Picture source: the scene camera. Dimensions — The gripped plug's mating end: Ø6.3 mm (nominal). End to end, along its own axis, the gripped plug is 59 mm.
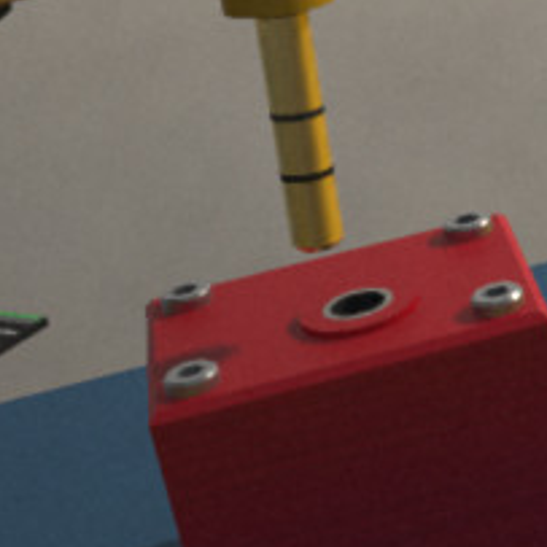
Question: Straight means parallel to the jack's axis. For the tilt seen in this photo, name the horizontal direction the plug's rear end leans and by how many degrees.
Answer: Right, 4°

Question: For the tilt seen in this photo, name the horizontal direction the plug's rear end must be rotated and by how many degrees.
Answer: Left, 4°

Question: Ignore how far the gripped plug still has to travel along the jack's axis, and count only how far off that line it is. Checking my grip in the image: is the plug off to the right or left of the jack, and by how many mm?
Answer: Left, 2.9 mm

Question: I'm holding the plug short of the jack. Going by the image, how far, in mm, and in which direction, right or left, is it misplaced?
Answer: 2.9 mm, left

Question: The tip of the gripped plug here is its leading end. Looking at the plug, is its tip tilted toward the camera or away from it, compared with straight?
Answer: toward

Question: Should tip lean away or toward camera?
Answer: away

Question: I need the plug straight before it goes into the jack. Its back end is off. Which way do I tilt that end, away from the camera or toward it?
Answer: Toward the camera.
